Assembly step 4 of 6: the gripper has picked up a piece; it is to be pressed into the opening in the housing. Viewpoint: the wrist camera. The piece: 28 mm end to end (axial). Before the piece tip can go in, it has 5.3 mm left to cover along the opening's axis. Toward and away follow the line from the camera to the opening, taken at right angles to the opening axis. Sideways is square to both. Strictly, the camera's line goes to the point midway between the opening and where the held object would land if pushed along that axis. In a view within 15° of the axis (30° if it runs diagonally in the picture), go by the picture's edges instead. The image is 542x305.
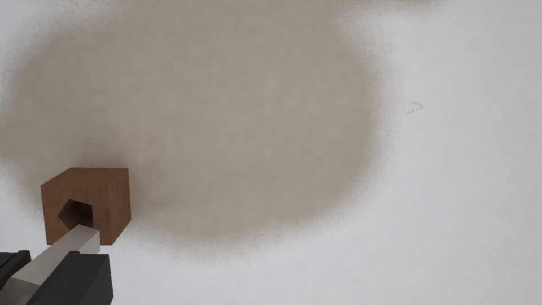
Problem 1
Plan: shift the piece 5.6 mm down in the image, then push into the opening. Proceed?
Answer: No. That move goes the wrong way. Swing the piece's back end 3° down in the image and 5° away from the camera, pivoting on its tip. Move the piece 5.6 mm up in the image. Then push it straight in.

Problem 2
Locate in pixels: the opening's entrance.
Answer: (76, 216)

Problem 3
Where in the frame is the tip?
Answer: (85, 240)

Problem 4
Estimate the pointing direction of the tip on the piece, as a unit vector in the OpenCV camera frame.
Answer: [-0.06, -0.14, 0.99]

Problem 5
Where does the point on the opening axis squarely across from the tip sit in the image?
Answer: (67, 224)

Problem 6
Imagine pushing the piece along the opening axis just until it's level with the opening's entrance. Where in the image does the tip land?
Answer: (93, 231)
